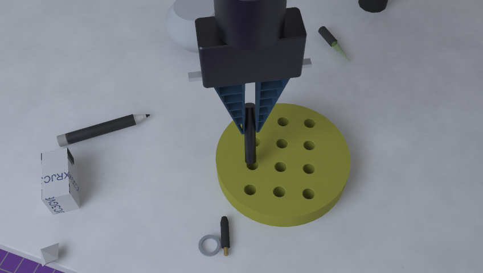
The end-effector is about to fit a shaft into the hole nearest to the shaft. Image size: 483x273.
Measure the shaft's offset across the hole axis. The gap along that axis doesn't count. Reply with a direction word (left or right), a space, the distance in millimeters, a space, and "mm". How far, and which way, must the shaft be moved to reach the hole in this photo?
right 2.6 mm
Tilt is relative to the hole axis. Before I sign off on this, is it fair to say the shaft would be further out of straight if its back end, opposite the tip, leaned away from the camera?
Yes
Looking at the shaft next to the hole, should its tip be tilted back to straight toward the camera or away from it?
Its tip should be tilted back away from the camera.
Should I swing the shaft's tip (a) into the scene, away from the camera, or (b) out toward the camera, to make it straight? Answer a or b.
a
